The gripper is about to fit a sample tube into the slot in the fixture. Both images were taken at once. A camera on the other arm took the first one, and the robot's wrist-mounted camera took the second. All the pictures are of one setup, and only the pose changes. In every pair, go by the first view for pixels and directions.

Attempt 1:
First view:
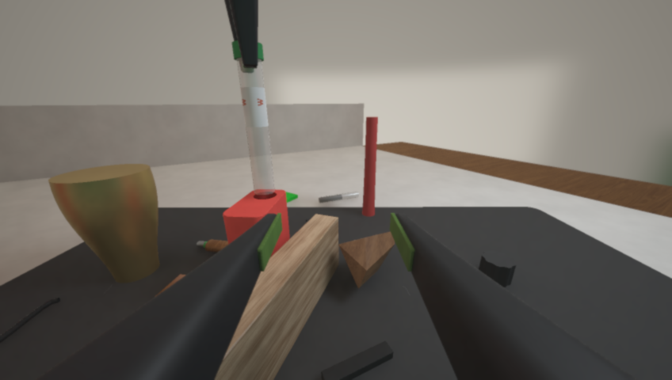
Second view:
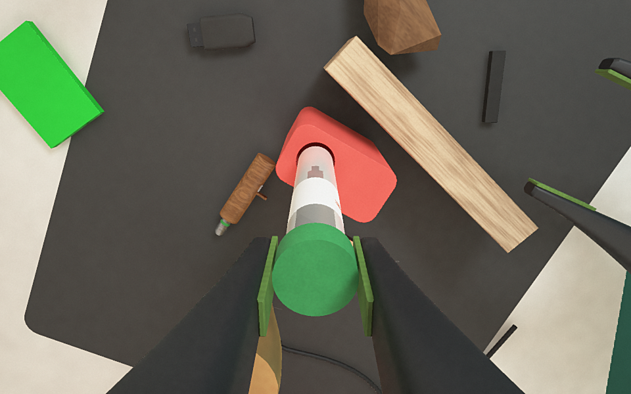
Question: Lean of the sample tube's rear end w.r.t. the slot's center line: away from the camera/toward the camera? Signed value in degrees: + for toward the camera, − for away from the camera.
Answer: 0
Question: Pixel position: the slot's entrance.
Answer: (265,195)
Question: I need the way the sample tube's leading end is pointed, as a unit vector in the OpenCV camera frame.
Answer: [0.01, 0.94, 0.33]
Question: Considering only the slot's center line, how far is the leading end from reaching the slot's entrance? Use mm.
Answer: 2.8 mm

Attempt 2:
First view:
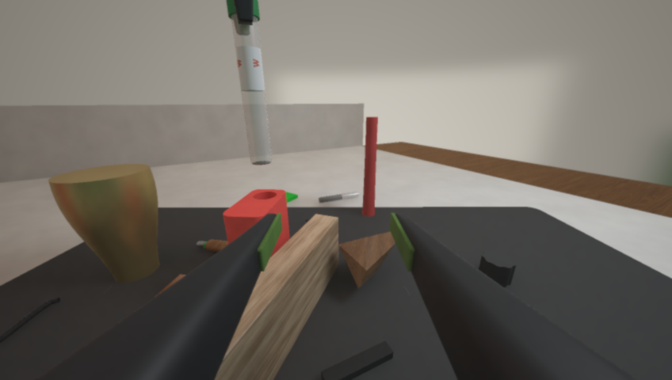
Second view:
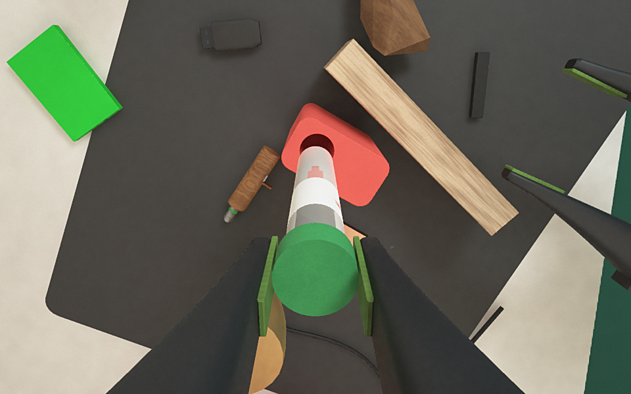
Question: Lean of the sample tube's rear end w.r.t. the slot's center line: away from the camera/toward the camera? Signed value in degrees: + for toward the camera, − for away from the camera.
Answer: 0
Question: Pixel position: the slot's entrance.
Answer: (265,195)
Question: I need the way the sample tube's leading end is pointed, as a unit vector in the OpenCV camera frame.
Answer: [0.01, 0.94, 0.33]
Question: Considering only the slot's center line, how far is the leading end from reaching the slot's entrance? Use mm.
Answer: 29.9 mm

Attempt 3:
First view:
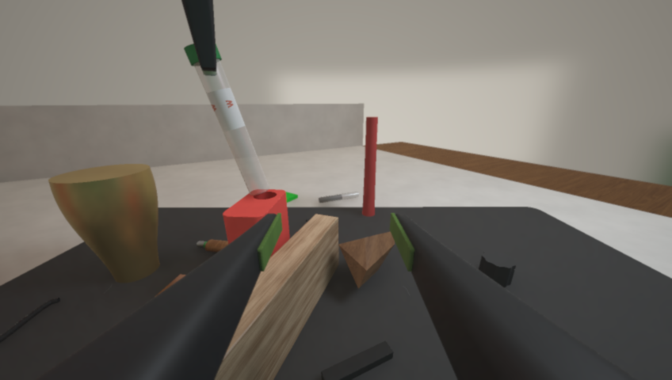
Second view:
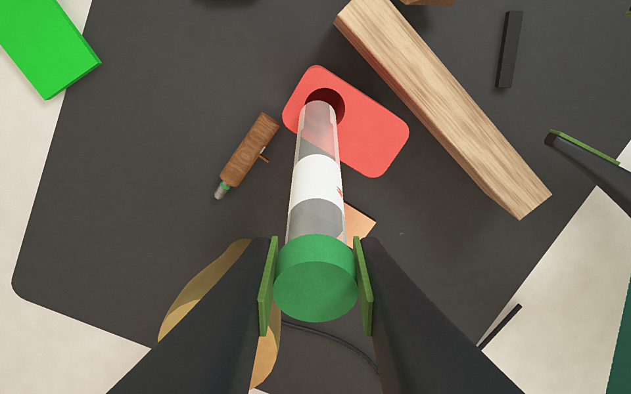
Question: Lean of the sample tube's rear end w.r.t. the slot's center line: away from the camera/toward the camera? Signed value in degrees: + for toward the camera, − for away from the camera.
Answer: 1
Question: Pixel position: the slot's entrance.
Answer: (265,195)
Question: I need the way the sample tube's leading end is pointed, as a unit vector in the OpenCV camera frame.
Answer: [0.23, 0.88, 0.41]
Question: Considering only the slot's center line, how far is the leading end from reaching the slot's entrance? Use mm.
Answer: 3.3 mm
